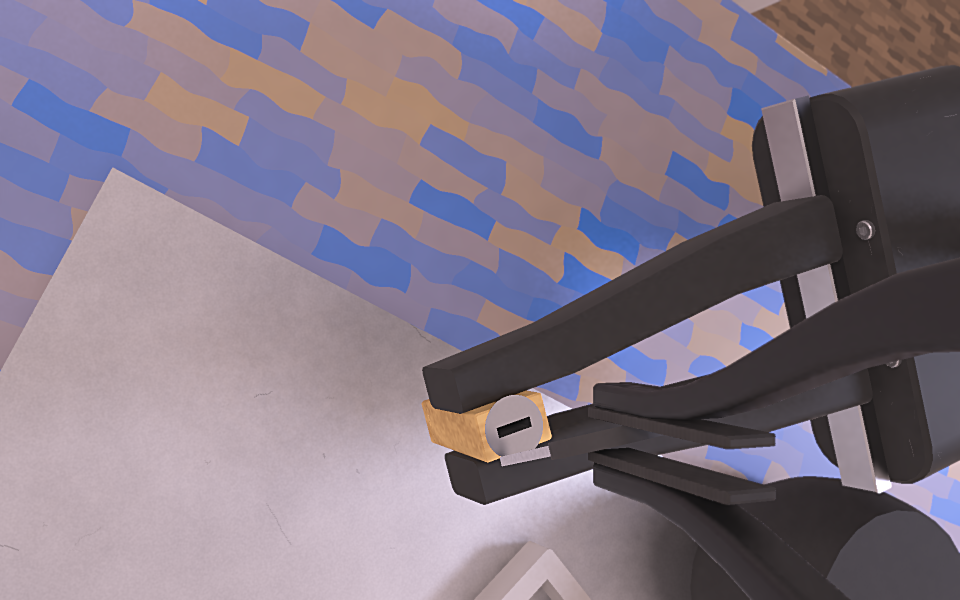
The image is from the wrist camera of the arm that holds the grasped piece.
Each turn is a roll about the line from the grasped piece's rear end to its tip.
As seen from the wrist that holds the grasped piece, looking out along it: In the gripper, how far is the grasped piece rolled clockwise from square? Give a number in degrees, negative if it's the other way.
-7.5

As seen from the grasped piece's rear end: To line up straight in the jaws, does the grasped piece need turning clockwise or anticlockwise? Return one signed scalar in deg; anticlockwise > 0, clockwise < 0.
-7.5

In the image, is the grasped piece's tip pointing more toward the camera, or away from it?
away

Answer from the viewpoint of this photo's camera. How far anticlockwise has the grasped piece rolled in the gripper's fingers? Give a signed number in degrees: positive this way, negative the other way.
7.5

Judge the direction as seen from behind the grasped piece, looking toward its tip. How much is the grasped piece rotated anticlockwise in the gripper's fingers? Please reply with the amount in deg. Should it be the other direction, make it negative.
7.5
